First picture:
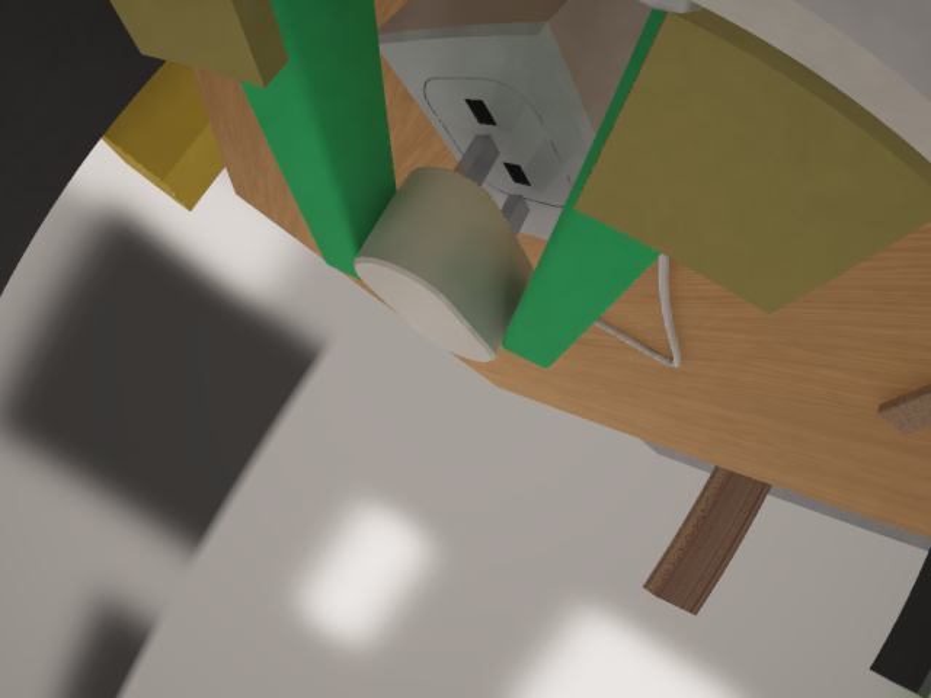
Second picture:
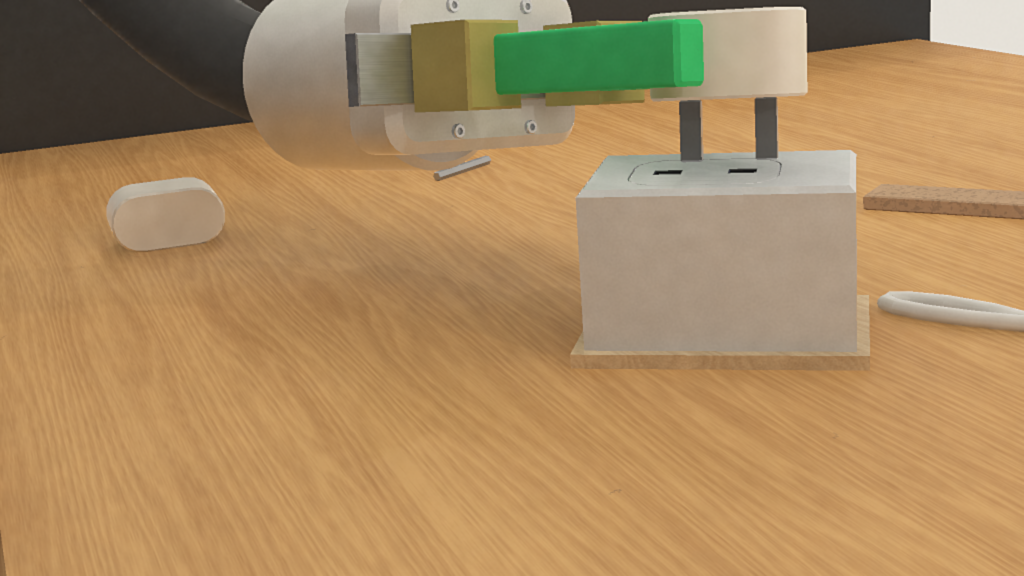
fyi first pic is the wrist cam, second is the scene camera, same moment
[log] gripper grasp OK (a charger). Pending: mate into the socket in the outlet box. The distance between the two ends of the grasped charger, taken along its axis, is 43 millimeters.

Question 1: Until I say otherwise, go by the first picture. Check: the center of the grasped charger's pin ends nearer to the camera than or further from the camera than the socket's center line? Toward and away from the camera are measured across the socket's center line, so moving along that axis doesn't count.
further

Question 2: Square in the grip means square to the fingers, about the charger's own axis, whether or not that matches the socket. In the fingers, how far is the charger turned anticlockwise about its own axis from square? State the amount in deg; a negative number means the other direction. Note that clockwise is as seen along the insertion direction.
31

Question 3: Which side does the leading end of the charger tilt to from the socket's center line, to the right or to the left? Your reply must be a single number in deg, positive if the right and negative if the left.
-6

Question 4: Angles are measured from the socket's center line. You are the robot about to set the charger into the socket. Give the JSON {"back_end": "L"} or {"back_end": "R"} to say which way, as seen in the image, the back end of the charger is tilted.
{"back_end": "R"}

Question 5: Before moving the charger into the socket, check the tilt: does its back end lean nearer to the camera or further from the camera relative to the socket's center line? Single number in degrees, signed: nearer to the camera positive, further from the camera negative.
7

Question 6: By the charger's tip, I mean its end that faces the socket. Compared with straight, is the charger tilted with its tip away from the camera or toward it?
It's tilted with its tip away from the camera.

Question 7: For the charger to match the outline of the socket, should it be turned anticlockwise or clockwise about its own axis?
anticlockwise

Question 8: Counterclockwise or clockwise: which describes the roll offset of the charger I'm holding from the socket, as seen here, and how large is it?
Clockwise, 2°.
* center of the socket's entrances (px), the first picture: [500, 144]
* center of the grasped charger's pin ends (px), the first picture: [505, 172]
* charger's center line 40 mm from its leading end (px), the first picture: [433, 305]
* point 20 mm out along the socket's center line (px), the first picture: [454, 204]
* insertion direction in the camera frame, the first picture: [0.55, -0.82, 0.14]
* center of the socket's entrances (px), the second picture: [705, 171]
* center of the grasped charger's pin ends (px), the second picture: [729, 160]
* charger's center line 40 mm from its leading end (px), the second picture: [726, 22]
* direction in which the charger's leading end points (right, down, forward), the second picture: [0.04, 0.99, 0.12]
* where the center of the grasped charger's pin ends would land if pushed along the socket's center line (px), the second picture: [729, 170]
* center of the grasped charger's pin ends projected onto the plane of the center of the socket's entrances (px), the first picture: [512, 164]

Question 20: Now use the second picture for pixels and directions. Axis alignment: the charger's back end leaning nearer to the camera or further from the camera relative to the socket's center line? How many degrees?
further, 9°

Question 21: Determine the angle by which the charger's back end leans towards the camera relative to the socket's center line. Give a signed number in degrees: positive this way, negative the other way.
-9

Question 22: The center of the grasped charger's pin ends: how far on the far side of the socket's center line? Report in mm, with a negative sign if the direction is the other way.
-0.4
